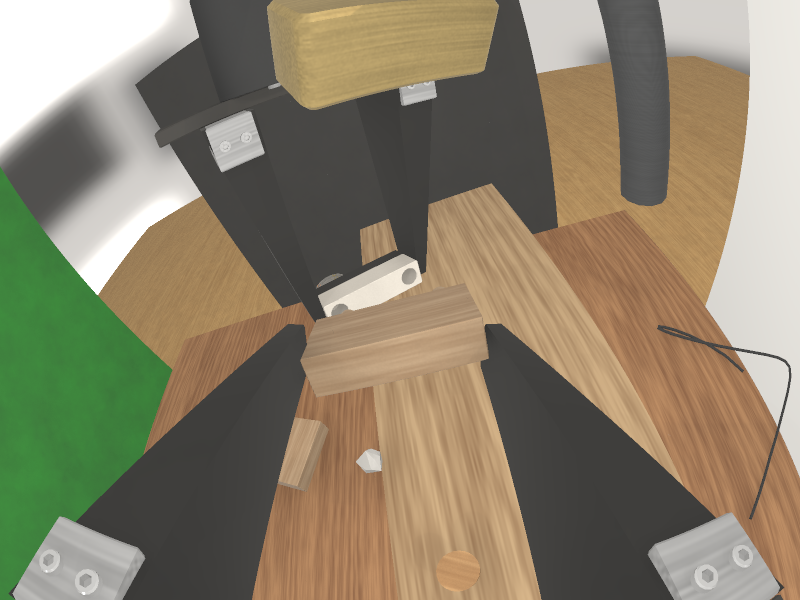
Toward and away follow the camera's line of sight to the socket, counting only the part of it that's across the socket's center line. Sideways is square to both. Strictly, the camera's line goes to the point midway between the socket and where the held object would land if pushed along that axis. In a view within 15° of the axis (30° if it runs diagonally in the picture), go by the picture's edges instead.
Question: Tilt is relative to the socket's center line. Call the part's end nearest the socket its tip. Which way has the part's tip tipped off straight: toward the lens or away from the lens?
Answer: Away from the lens, by 22°.

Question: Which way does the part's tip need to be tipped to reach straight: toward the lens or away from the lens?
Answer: Toward the lens, by 22°.

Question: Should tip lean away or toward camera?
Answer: toward

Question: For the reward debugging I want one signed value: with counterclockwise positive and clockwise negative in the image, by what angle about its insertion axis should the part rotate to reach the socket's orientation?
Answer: 2°

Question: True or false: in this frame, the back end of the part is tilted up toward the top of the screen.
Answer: False

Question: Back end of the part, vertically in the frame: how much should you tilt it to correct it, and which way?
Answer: 18°, up

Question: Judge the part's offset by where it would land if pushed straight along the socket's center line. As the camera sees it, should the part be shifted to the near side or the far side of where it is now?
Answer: the far side

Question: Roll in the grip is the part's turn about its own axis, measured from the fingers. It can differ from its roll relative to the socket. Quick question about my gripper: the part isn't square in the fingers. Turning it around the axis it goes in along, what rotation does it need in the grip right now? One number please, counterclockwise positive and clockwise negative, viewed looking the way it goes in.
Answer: -15°

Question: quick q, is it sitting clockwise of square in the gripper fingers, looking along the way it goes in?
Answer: no
